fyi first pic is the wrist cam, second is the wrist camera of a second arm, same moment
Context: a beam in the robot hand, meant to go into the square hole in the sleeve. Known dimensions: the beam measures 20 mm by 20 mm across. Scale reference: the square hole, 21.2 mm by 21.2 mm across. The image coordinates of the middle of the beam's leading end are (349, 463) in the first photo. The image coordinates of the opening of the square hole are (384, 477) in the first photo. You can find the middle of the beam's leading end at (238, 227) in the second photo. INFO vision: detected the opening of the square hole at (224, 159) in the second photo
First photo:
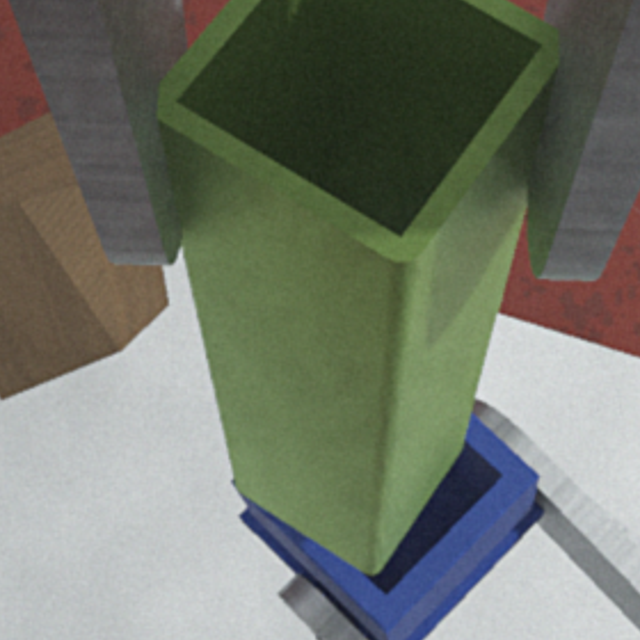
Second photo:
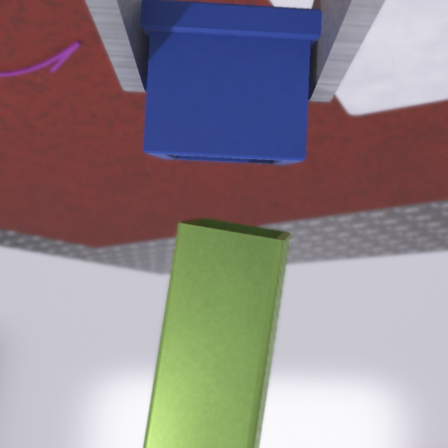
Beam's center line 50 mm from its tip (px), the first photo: (355, 276)
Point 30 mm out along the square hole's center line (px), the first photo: (373, 412)
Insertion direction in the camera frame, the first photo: [0.02, 0.28, 0.96]
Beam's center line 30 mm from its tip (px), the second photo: (215, 380)
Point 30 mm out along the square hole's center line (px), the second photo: (216, 313)
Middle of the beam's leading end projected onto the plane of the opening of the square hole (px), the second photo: (242, 160)
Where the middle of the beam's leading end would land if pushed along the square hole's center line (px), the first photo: (356, 488)

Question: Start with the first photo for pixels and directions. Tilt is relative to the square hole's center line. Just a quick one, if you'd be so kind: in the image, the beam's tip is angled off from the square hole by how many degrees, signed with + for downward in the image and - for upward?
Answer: +4°

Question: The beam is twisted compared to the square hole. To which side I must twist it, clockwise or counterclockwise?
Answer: Clockwise

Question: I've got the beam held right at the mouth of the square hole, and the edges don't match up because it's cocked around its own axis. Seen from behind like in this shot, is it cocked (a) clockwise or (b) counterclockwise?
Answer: b

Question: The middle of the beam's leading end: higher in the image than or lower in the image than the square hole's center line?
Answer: Lower

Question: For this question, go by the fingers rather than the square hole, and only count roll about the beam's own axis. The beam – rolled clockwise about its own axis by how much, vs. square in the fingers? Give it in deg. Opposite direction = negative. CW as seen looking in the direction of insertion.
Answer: +32

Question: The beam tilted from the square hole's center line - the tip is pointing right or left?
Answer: Left
